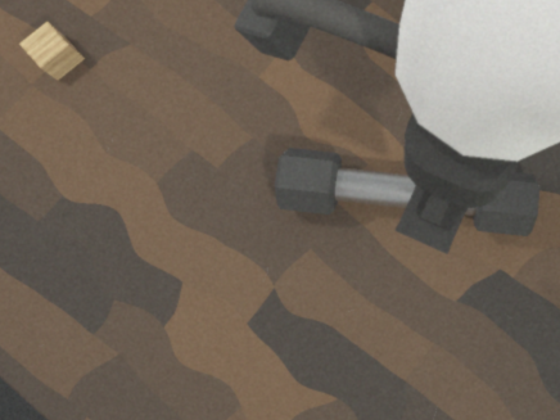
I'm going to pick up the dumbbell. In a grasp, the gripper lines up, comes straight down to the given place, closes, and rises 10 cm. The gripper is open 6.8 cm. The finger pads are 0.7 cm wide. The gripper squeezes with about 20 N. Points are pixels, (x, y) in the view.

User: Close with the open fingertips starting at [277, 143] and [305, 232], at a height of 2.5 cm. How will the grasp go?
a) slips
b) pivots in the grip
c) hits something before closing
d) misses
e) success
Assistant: a
